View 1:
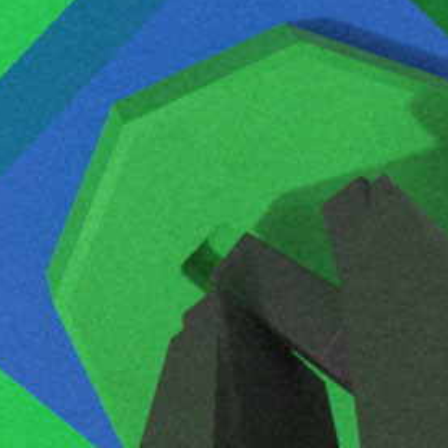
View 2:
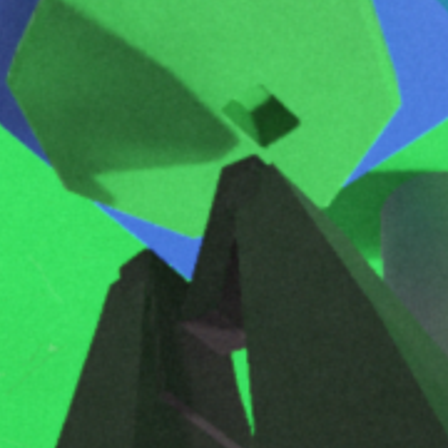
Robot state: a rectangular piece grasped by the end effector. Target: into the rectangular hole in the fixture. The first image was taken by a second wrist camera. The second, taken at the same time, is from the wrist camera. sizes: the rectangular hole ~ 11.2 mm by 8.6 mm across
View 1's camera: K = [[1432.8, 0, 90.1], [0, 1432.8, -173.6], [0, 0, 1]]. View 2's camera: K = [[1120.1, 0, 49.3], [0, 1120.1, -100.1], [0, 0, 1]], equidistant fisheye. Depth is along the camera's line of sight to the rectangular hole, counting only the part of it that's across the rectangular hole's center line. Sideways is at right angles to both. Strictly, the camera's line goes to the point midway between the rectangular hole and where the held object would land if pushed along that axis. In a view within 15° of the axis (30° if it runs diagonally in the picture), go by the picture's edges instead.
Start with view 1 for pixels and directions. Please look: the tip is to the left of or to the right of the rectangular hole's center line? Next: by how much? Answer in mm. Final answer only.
right, 2 mm
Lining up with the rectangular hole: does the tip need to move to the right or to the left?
left
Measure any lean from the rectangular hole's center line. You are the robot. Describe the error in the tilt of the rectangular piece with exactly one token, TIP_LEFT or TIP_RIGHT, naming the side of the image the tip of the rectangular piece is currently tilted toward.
TIP_LEFT
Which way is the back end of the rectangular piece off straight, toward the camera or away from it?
Toward the camera, by 4.7°.
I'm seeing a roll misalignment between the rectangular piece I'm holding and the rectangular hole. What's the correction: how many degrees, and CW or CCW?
2.2° CCW
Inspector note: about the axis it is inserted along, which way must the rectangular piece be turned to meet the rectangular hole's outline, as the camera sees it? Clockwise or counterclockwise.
counterclockwise
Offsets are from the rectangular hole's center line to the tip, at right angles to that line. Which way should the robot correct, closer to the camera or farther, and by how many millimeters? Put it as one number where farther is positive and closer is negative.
+4 mm
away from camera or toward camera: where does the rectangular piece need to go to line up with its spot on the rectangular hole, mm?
away from camera, 4 mm
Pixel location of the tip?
[253, 278]
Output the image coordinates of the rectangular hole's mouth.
[231, 271]
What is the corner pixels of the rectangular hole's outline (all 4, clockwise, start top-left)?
[224, 221], [283, 273], [238, 321], [178, 269]
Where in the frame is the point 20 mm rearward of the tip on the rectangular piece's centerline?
[326, 329]
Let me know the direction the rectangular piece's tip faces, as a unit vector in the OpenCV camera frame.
[-0.29, 0.03, 0.96]
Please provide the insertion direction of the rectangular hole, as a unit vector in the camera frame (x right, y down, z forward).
[-0.14, -0.15, 0.98]
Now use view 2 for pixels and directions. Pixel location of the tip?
[257, 177]
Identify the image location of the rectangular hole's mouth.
[260, 117]
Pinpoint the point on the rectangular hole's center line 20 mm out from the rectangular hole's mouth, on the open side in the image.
[260, 198]
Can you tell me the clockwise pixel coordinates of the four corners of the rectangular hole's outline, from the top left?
[218, 110], [258, 82], [302, 123], [262, 150]
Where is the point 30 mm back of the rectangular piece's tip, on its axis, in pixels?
[217, 333]
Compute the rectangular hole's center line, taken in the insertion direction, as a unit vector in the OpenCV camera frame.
[0.15, -0.45, 0.88]
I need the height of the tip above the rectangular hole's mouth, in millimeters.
10 mm
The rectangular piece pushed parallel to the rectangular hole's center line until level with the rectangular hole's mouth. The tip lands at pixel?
[257, 136]
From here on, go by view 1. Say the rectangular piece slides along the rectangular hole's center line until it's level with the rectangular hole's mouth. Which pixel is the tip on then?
[233, 241]
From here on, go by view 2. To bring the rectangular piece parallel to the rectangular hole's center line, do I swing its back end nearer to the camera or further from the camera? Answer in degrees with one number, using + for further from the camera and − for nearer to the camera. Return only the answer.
-9.0
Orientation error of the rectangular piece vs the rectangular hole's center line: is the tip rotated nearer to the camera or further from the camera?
nearer
